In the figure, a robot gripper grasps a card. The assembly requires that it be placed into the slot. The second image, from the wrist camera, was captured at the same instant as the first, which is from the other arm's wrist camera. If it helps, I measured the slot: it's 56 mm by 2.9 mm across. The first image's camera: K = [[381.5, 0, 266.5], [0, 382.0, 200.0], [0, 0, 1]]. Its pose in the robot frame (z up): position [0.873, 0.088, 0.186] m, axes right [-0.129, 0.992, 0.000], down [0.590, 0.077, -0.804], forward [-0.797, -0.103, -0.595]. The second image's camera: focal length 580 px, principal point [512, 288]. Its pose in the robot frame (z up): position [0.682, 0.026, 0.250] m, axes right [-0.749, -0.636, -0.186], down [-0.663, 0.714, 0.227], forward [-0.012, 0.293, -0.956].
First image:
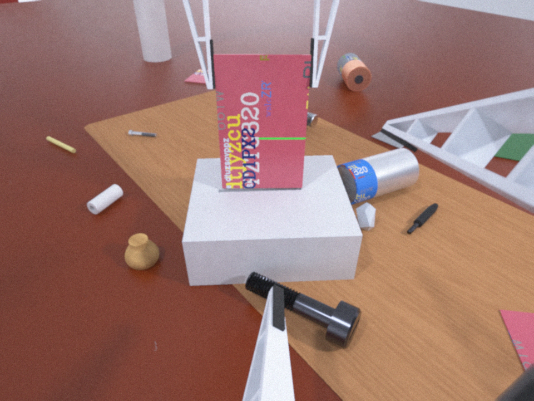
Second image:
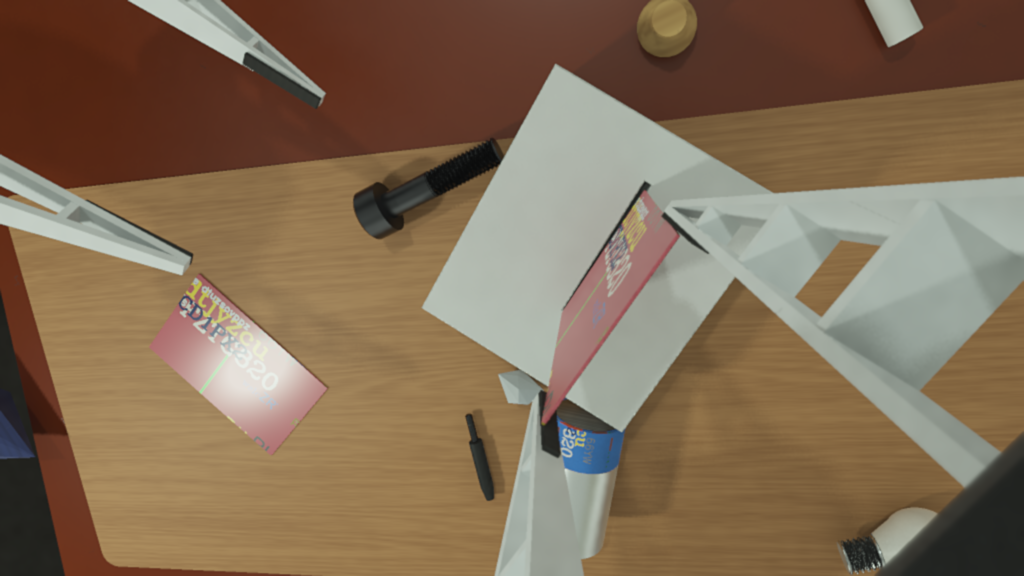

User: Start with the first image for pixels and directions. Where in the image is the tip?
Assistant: [262, 187]
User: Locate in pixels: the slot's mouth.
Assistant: [259, 189]
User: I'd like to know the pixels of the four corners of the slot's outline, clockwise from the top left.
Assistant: [218, 189], [300, 187], [301, 189], [218, 191]
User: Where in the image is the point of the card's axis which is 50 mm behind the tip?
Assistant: [262, 116]
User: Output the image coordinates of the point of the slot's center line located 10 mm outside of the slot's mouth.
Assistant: [259, 177]
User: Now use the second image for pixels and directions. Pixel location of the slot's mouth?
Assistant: [605, 249]
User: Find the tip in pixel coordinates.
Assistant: [602, 254]
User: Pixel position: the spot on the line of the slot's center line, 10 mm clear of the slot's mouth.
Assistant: [604, 254]
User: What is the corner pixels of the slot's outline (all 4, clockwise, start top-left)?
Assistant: [644, 180], [651, 184], [568, 313], [562, 309]
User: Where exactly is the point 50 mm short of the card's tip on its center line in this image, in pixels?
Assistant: [604, 291]
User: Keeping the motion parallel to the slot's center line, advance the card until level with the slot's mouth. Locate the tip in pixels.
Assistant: [602, 253]
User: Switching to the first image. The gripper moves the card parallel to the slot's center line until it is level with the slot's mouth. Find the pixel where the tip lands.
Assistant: [262, 189]
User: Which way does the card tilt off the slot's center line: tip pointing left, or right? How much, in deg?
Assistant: left, 1 degree
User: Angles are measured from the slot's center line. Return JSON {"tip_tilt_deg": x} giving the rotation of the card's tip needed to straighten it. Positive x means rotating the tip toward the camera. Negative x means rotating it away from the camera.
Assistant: {"tip_tilt_deg": -4}
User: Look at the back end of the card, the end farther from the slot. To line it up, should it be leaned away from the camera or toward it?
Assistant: Toward it
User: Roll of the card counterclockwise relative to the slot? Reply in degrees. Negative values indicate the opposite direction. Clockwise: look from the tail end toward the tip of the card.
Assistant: -1
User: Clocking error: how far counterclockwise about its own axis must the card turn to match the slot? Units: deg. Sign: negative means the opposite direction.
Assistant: 1
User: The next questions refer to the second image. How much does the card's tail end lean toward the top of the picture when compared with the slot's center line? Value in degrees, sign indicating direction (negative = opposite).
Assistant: -2
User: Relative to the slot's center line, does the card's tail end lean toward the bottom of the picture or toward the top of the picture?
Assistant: down
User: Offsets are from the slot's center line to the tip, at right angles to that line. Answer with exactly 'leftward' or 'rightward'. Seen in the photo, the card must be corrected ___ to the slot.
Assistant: rightward
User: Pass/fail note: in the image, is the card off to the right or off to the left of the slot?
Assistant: Off to the left
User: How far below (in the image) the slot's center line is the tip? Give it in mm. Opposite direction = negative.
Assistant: 1.4
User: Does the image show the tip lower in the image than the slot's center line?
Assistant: yes
